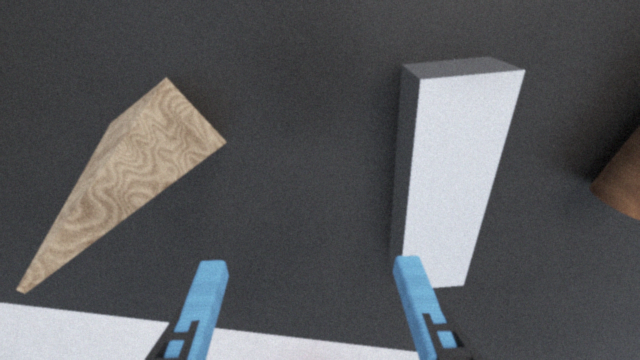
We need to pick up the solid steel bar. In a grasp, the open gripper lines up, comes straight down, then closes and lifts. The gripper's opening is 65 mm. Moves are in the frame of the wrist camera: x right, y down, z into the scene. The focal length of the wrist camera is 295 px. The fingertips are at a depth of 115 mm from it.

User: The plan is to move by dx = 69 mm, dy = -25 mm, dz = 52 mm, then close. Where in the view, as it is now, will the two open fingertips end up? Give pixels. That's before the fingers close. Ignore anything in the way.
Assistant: (379, 196) and (492, 194)

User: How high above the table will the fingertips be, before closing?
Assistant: 17 mm

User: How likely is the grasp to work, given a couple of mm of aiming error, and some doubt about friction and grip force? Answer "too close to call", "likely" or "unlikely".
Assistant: likely
